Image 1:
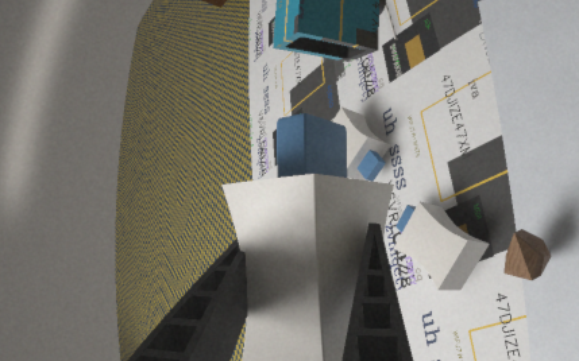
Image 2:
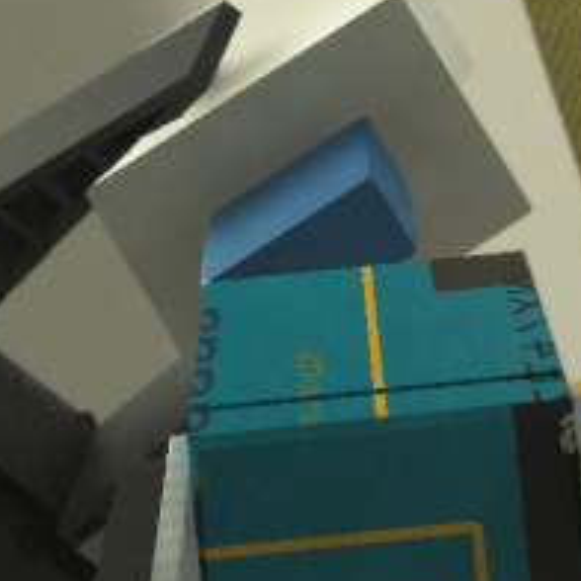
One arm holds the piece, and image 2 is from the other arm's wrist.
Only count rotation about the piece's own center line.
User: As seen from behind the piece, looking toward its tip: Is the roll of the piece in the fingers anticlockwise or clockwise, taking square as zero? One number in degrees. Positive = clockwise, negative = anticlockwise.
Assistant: -21
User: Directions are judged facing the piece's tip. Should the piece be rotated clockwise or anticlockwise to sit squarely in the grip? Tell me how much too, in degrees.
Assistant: Anticlockwise, 21 degrees
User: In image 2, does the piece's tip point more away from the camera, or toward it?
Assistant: Toward
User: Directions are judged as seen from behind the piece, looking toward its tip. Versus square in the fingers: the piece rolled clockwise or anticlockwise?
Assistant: Anticlockwise
